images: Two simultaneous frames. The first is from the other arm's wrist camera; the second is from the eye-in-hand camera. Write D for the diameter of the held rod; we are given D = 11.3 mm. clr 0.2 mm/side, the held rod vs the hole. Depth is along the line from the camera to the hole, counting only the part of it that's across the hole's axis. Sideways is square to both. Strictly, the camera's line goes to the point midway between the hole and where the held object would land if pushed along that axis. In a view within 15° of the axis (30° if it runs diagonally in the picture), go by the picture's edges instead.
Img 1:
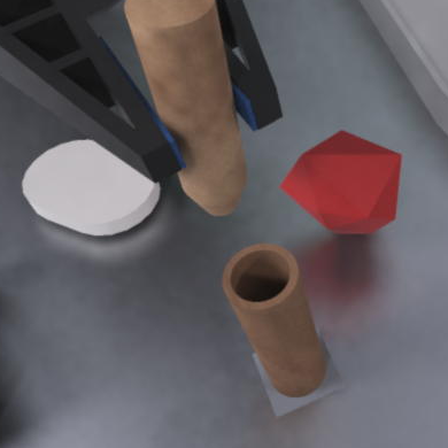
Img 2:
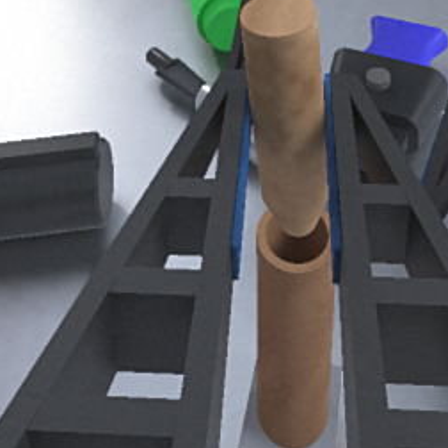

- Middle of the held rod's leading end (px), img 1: [221, 203]
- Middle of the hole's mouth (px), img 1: [260, 275]
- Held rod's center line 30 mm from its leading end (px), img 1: [185, 63]
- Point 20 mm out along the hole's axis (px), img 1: [235, 212]
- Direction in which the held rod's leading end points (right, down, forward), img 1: [0.01, 0.60, 0.80]
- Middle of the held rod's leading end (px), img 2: [298, 220]
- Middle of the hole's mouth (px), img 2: [296, 233]
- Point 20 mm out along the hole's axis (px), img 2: [298, 147]
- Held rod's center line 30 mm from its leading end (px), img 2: [283, 66]
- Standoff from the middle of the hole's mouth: 0.0136 m
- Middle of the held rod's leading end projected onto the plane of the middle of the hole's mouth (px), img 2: [297, 280]
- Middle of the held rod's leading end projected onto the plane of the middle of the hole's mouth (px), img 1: [238, 245]

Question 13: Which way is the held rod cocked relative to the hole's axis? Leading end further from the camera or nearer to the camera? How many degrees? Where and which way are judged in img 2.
Nearer, 1 degree

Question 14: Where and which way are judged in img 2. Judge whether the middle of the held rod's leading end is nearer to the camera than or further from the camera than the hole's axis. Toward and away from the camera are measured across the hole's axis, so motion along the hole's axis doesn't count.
Nearer

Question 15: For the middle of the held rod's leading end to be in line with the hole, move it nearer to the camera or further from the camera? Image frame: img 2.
Further

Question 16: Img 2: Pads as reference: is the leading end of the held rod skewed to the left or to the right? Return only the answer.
Right

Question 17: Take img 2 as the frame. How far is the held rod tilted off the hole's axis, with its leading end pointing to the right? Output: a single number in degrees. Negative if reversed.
5
